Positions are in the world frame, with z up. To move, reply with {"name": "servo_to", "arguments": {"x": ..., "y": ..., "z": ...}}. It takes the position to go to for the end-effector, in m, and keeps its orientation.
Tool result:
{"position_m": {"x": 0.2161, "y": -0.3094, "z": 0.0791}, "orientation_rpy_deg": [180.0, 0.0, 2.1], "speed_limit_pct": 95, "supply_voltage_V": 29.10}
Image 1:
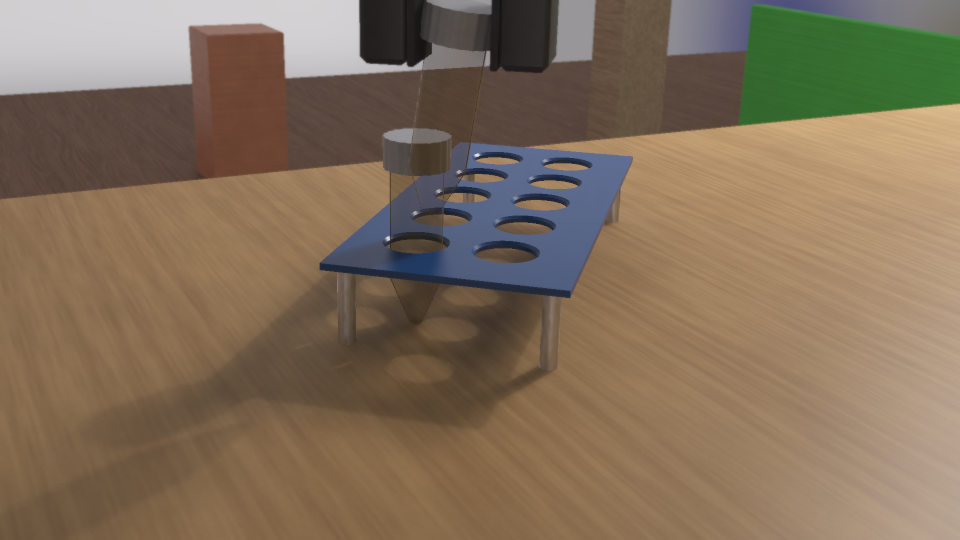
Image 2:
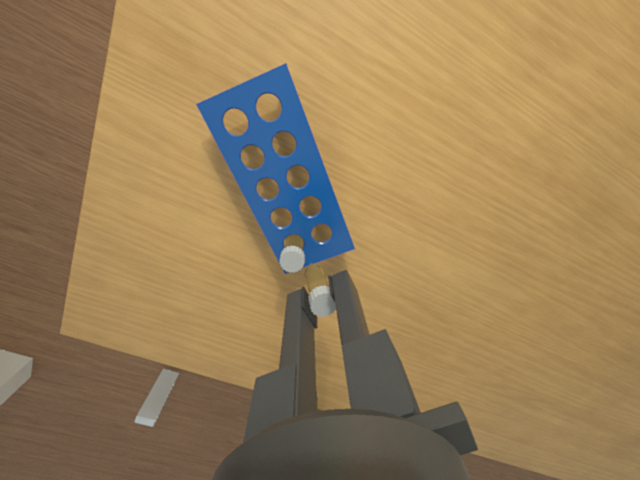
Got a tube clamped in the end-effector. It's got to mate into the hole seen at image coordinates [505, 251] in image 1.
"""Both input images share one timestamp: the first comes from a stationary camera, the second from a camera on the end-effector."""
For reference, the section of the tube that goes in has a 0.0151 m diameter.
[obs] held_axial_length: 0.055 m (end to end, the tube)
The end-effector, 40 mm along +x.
{"name": "servo_to", "arguments": {"x": 0.2561, "y": -0.3094, "z": 0.0791}}
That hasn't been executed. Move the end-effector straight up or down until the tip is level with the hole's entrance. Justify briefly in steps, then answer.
Now at {"x": 0.2161, "y": -0.3094, "z": 0.0791}
Move by {"x": 0.0000, "y": 0.0000, "z": -0.0141}
x: 0.2161 + 0.0000 = 0.2161
y: -0.3094 + 0.0000 = -0.3094
z: 0.0791 - 0.0141 = 0.0650
Answer: {"name": "servo_to", "arguments": {"x": 0.2161, "y": -0.3094, "z": 0.0650}}
